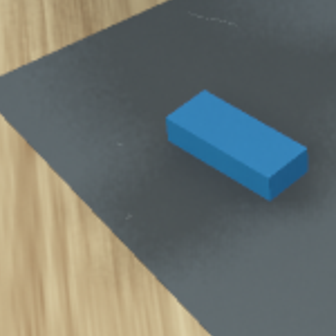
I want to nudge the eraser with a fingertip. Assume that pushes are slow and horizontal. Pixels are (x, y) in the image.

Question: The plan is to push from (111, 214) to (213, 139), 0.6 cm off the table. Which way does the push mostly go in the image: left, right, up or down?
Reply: right

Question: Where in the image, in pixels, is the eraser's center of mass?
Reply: (236, 144)

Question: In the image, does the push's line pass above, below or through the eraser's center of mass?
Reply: Above it

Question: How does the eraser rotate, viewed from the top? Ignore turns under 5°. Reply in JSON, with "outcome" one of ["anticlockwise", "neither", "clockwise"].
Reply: {"outcome": "clockwise"}
